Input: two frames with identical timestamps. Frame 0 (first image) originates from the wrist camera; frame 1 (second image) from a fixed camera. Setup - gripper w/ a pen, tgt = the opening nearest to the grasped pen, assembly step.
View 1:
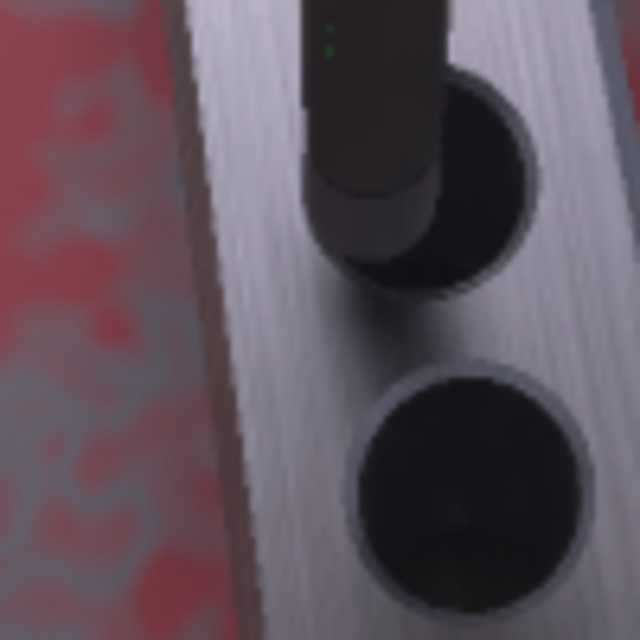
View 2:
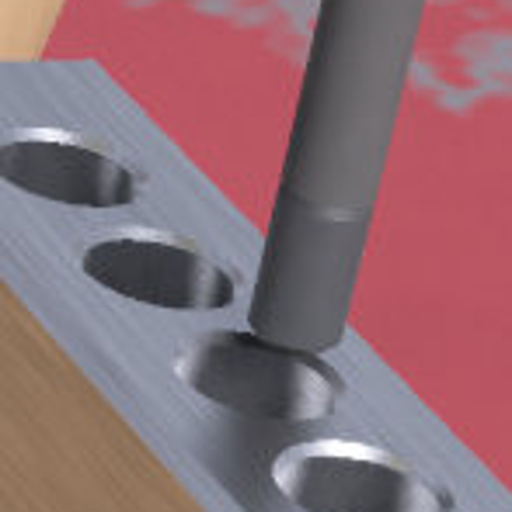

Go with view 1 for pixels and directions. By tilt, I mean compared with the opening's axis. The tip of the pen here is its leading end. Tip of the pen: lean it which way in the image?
Right
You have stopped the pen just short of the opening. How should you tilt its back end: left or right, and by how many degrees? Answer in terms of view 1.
Left, 2°
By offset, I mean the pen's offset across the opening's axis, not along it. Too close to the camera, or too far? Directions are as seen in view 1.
Too close.
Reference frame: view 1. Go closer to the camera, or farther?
Farther.
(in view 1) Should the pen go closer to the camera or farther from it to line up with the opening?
Farther
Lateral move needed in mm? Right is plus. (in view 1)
2.7 mm
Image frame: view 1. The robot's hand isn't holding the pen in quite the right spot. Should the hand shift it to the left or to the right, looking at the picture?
It should shift it to the right.
